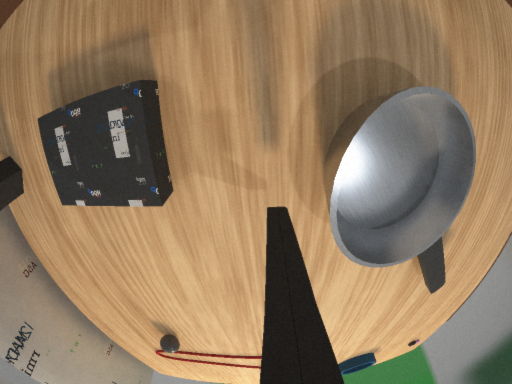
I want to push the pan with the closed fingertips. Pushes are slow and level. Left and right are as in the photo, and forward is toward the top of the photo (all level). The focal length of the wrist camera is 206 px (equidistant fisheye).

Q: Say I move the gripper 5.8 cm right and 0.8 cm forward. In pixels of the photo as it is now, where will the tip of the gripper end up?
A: (373, 196)

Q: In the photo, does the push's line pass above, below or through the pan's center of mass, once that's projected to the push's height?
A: Through it

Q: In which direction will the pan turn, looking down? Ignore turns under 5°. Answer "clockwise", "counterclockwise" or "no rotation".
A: no rotation
